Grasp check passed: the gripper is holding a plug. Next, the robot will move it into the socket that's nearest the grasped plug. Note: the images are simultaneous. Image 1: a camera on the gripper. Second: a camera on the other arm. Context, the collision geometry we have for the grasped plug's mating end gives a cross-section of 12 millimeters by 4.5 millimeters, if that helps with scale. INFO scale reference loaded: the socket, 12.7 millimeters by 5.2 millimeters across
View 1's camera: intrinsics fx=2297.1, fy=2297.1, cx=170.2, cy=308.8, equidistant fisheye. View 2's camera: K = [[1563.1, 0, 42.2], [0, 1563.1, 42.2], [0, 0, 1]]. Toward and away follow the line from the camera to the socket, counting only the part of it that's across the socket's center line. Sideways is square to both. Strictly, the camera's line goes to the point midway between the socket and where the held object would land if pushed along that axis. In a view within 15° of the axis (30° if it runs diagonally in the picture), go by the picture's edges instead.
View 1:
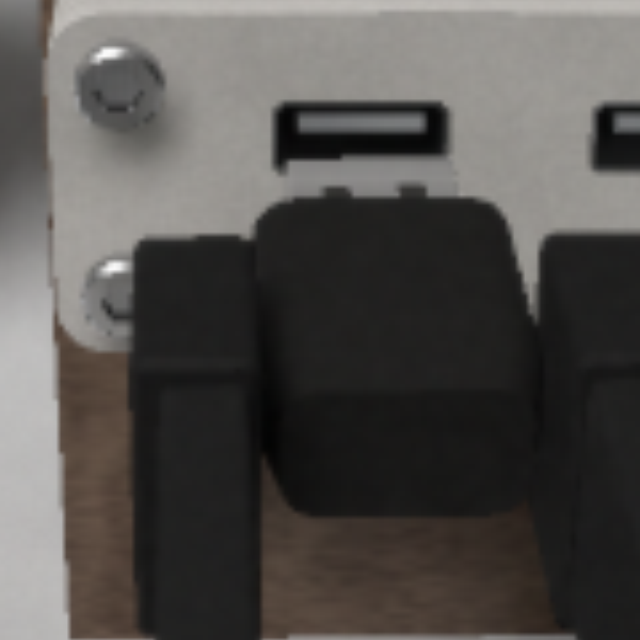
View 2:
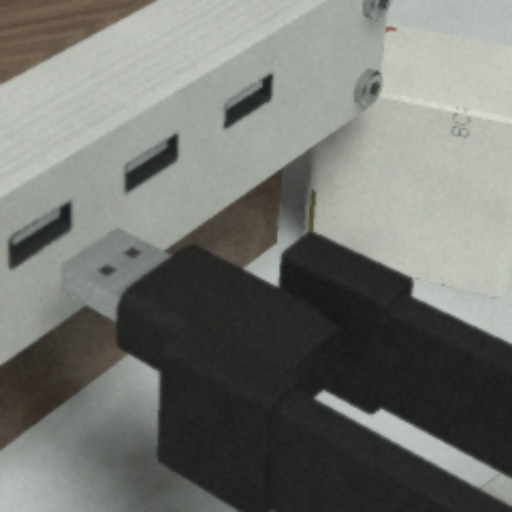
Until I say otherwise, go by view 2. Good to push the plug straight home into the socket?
Yes. It's lined up and straight, so push it straight in.
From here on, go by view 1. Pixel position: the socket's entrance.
x=360, y=138
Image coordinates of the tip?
x=368, y=185
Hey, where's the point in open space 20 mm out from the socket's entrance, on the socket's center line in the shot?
x=378, y=258
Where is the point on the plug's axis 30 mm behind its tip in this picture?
x=399, y=396
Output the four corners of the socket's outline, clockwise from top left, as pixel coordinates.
x=277, y=107, x=445, y=106, x=442, y=168, x=277, y=169
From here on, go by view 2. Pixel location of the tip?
x=88, y=257
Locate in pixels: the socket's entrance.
x=41, y=233
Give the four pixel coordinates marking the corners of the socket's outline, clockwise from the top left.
x=9, y=238, x=71, y=199, x=71, y=229, x=10, y=268
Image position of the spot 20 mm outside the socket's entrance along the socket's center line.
x=149, y=293
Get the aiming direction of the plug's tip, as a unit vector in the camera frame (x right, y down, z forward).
[-0.73, -0.33, 0.60]
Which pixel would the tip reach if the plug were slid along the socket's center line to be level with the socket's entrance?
x=41, y=231
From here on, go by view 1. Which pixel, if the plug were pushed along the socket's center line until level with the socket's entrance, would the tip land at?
x=361, y=134
